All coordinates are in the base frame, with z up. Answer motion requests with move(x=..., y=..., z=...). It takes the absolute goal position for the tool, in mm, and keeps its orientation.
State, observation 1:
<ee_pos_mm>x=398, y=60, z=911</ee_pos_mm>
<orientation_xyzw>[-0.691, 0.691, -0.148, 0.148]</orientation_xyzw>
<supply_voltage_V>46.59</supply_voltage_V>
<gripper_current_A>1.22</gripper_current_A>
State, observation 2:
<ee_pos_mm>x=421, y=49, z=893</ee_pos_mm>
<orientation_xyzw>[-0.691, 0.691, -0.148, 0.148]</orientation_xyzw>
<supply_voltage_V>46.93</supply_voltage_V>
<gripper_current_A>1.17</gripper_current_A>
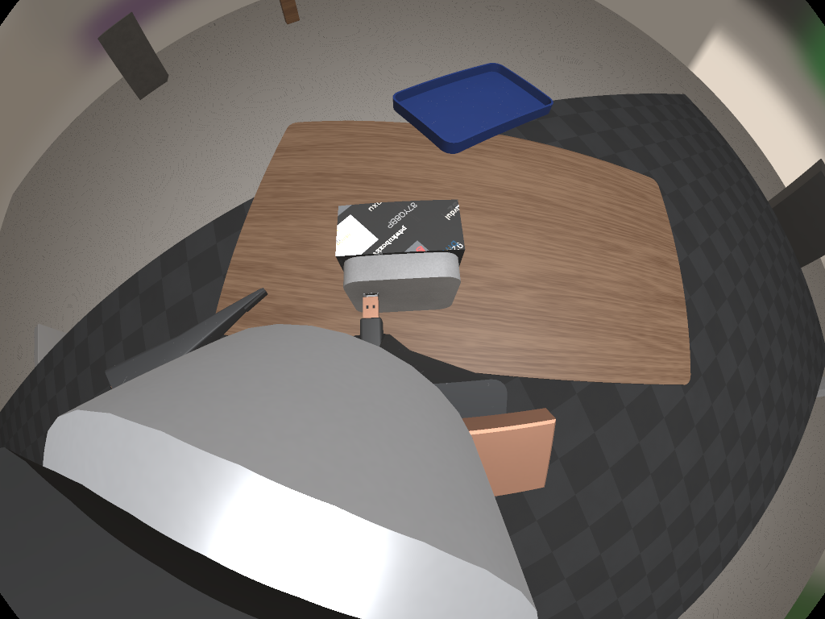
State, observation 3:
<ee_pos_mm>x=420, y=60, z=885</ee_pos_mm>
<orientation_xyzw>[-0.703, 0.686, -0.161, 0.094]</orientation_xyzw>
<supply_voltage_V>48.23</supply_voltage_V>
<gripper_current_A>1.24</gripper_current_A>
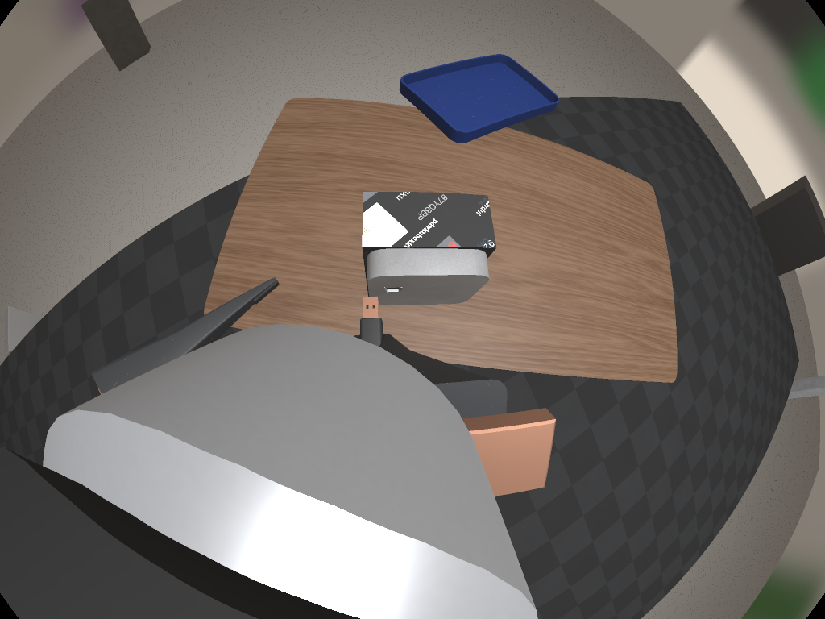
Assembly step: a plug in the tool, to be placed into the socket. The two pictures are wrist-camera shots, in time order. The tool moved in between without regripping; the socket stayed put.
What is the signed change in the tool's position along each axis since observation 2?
x=-1, y=11, z=-8
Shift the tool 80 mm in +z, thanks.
move(x=420, y=60, z=965)
